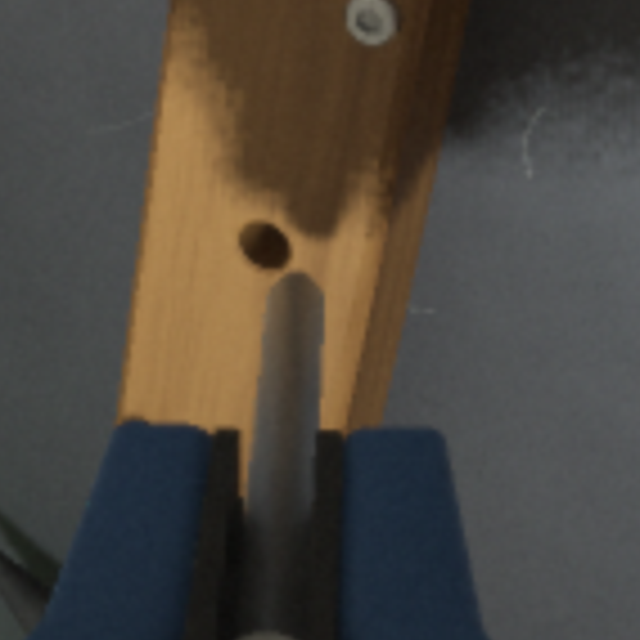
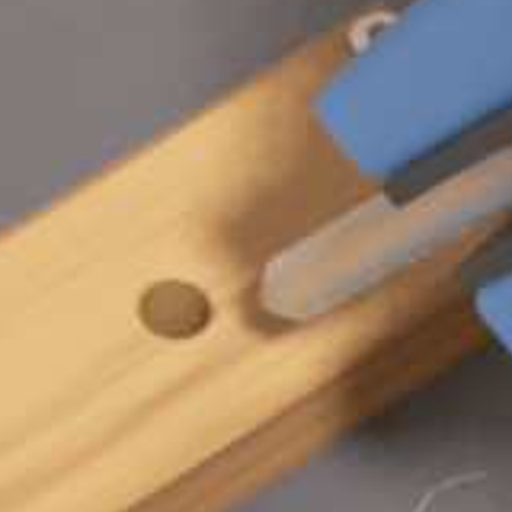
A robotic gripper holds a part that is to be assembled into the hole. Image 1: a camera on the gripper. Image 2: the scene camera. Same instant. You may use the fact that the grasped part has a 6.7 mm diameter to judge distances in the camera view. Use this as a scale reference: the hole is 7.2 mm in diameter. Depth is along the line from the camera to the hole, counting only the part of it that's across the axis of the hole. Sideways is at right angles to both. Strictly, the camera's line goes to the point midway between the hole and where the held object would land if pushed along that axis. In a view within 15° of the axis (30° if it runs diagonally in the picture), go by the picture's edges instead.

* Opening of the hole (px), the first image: (262, 247)
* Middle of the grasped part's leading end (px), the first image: (297, 282)
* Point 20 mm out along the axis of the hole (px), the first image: (184, 322)
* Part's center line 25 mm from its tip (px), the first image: (288, 404)
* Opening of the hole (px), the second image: (175, 306)
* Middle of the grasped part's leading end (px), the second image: (277, 296)
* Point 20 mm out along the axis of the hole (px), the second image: (203, 192)
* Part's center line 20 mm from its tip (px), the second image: (374, 240)
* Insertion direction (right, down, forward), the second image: [0.05, 0.46, 0.89]
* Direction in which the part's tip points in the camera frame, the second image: [-0.21, 0.16, 0.96]
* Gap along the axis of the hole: 10 mm
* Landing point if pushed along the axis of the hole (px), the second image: (261, 347)
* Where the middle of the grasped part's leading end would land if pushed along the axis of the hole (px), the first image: (330, 246)

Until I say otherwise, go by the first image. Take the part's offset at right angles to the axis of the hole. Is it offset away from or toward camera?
Toward

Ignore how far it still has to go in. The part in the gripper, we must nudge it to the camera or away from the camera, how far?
Away from the camera, 7 mm.

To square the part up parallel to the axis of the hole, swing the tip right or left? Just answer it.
Right

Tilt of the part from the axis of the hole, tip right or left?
Left

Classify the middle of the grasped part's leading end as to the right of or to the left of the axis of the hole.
Right

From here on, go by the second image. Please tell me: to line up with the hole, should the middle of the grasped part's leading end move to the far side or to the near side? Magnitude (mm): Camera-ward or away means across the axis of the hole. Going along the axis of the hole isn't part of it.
2 mm to the far side

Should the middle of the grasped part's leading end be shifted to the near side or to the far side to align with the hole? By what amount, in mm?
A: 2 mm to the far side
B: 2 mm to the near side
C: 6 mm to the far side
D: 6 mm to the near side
A
